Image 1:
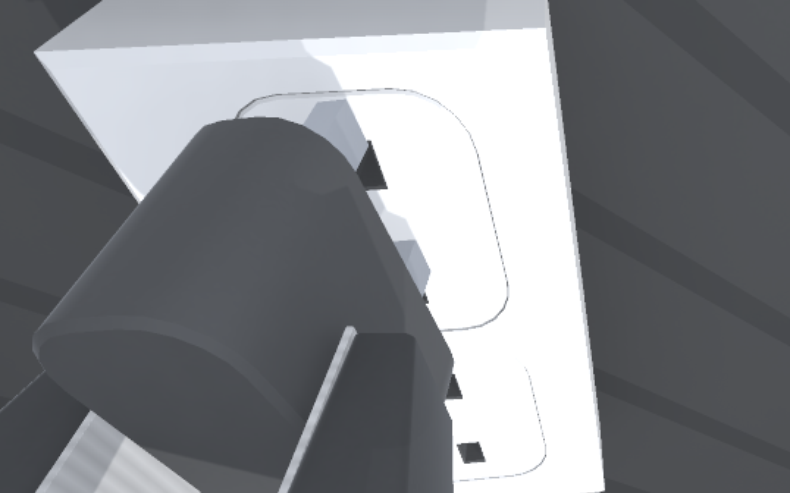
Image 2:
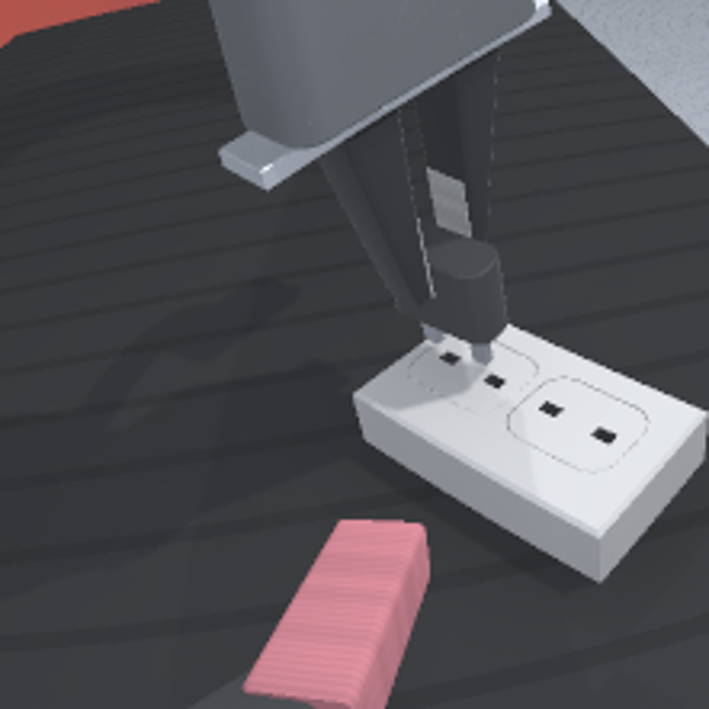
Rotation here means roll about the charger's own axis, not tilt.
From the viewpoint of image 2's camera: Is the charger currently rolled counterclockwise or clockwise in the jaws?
Counterclockwise

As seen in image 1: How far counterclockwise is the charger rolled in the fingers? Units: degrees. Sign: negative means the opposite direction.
5.6

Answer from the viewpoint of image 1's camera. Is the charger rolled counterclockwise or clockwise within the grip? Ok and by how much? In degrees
5.6 degrees counterclockwise

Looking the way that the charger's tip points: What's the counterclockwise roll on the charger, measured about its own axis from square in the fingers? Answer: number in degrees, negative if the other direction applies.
5.6
